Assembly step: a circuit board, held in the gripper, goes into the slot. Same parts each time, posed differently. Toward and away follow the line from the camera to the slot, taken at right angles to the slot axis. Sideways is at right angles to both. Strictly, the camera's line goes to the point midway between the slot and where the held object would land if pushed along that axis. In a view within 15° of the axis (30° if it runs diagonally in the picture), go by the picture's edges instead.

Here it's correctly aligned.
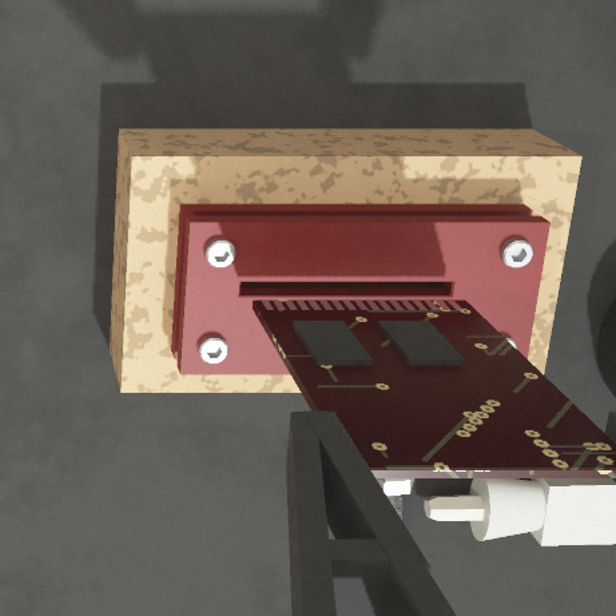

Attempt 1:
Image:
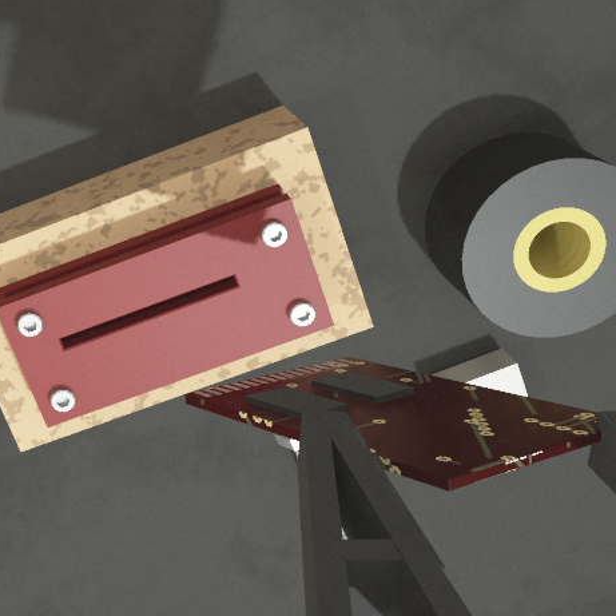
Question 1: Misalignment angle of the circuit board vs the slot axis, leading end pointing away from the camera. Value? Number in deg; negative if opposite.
2.9
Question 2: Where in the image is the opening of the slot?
[148, 313]
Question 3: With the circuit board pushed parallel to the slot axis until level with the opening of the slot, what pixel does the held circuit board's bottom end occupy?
[222, 289]

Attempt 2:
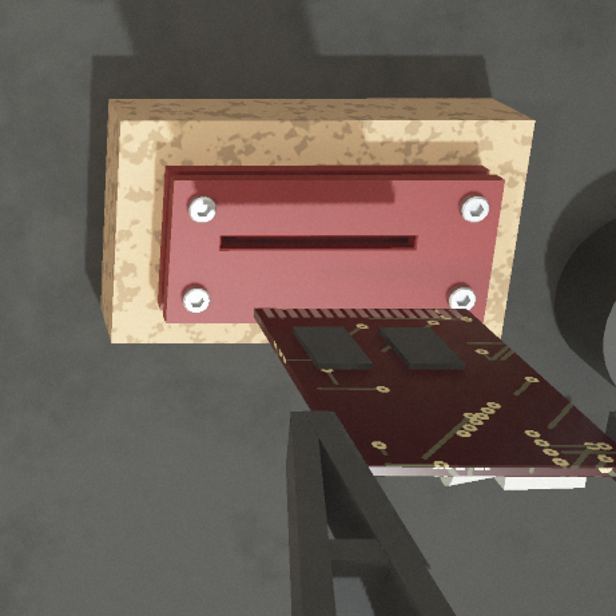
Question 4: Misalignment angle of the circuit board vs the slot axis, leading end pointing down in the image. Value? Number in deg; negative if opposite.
2.0
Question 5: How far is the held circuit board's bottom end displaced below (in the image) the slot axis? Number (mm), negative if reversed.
3.6
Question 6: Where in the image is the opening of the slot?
[318, 242]
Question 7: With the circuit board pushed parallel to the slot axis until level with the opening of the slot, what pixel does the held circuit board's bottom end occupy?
[316, 260]

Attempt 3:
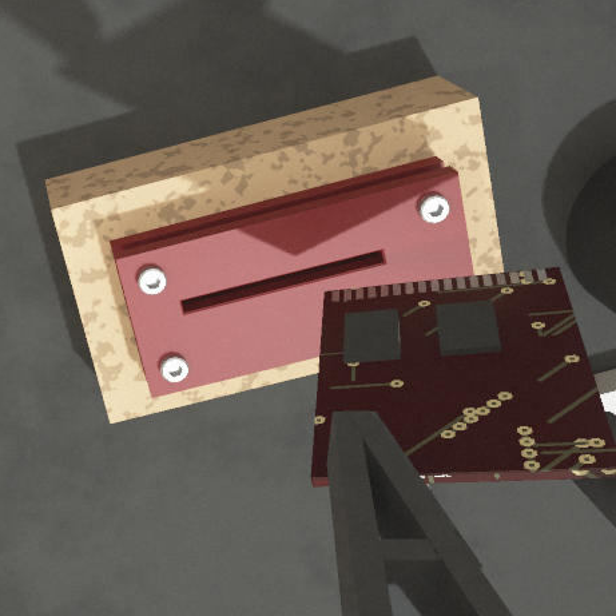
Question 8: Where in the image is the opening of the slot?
[282, 282]
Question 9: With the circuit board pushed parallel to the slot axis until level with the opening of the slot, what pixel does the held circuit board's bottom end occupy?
[401, 247]

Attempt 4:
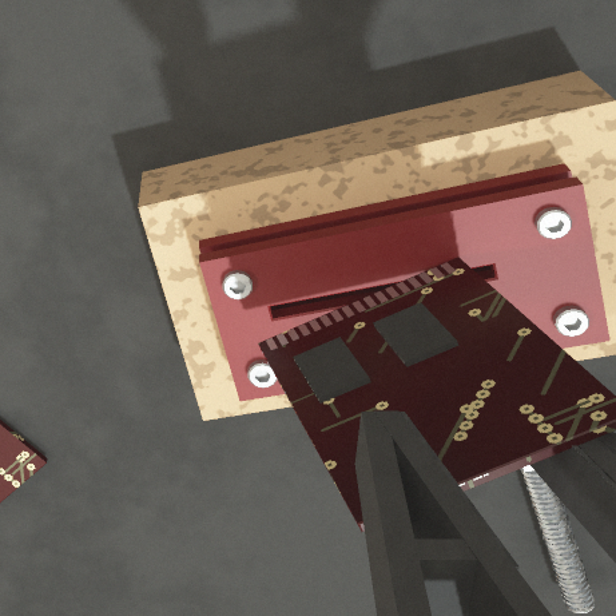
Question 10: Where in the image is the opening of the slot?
[379, 293]
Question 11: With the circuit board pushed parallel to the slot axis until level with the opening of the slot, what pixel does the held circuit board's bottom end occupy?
[354, 293]

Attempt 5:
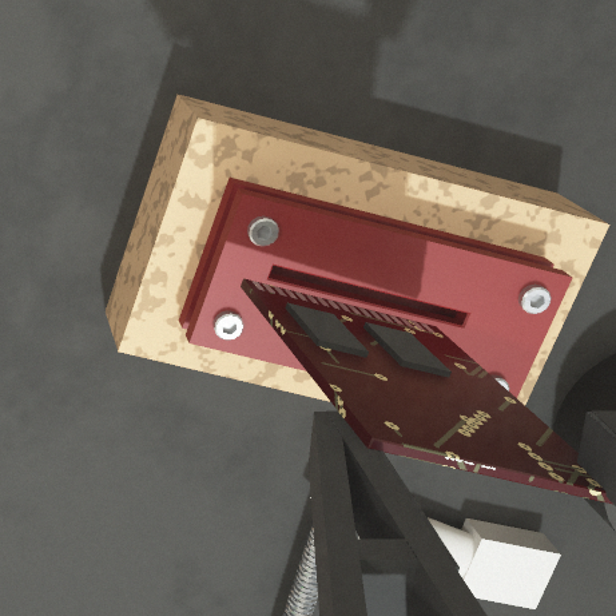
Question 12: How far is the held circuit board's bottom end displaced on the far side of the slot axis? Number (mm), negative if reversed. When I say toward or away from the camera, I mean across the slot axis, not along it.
-6.8
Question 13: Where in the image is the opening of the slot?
[369, 296]
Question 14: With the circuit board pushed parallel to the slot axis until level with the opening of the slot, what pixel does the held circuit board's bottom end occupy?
[324, 288]

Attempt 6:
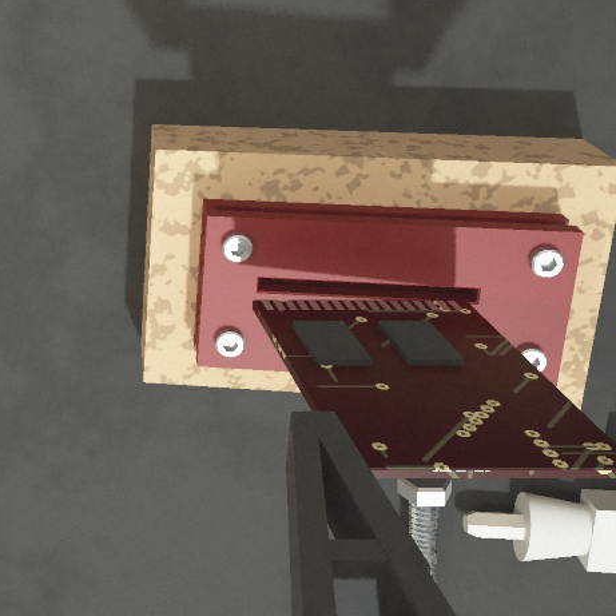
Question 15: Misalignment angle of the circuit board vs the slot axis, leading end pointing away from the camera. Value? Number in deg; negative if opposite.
-4.0
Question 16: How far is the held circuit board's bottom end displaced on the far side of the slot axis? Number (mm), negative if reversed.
-1.5
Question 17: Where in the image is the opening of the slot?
[366, 290]
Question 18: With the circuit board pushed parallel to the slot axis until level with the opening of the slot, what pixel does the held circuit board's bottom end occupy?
[350, 289]

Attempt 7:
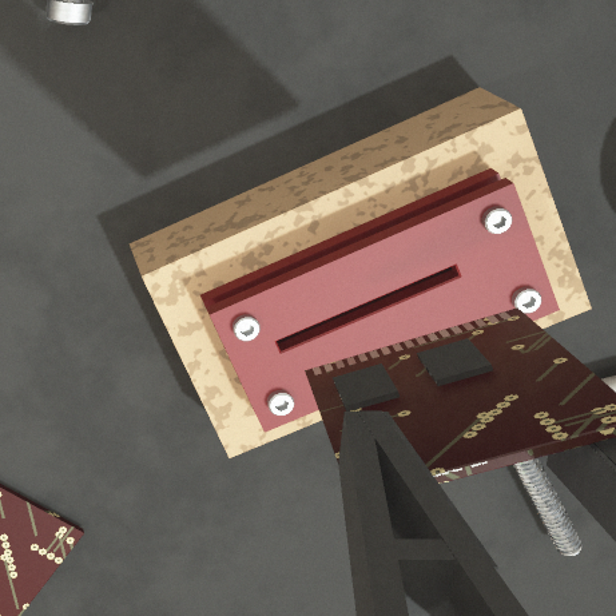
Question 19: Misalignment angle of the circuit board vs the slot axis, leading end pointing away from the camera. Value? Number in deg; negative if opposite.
14.5
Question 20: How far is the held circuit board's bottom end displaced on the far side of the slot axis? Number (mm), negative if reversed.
-6.4
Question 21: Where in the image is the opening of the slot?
[367, 309]
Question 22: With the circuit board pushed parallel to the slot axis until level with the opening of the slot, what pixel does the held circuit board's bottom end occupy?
[357, 281]
